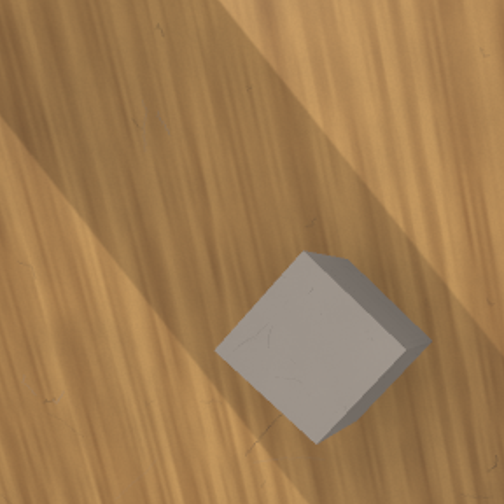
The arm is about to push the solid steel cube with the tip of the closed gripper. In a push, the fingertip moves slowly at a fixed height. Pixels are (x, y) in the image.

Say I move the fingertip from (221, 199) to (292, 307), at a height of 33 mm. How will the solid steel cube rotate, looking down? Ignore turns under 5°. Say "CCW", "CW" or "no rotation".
no rotation
